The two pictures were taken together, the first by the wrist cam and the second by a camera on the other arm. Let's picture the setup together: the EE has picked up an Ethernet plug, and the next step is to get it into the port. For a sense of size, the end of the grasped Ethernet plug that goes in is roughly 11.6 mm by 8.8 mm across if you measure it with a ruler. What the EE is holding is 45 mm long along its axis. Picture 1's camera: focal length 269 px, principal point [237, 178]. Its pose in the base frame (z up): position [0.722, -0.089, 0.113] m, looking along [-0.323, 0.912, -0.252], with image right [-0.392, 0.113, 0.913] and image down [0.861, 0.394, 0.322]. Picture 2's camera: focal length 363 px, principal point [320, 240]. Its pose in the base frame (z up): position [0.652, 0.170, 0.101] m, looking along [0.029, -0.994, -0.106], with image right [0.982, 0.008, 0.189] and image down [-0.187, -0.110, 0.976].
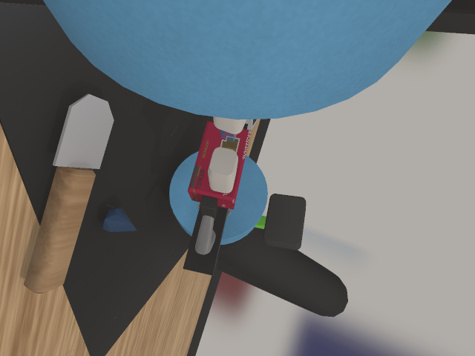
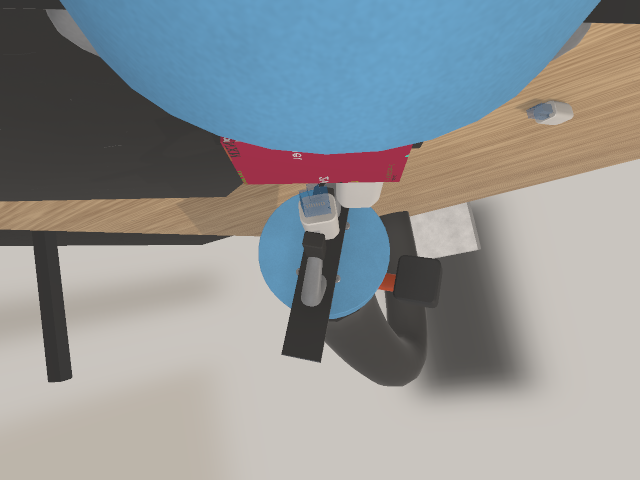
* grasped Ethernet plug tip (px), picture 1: [231, 130]
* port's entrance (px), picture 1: [230, 146]
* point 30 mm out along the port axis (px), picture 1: [232, 122]
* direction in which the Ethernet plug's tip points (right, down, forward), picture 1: [-0.04, 0.27, 0.96]
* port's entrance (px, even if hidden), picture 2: [293, 157]
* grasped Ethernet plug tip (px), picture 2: [313, 195]
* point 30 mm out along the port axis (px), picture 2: [302, 195]
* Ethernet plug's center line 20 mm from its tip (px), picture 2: [318, 212]
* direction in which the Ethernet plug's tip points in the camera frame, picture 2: [-0.09, -0.28, -0.96]
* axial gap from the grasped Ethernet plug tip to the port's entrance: 29.4 mm
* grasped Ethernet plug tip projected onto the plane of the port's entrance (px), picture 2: [307, 158]
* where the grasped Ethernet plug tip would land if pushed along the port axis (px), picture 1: [229, 153]
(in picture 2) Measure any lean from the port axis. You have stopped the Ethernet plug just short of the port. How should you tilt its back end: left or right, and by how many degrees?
Left, 2°
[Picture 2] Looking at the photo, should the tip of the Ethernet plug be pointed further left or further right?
It should be pointed further right.
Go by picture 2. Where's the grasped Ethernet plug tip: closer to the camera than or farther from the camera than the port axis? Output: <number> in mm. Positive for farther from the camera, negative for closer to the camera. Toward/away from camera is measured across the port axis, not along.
-1.1
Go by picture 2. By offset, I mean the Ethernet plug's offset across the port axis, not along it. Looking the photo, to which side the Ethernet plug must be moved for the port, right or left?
Left
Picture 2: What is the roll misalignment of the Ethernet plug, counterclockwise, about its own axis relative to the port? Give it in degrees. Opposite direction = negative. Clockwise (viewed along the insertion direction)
-9
